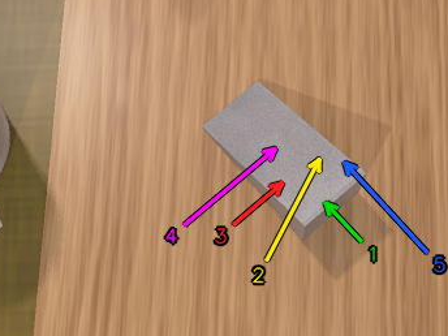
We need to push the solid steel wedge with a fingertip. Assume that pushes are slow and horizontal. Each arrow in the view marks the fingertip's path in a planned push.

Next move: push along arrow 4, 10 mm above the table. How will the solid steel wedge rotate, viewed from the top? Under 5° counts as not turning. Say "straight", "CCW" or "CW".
CW
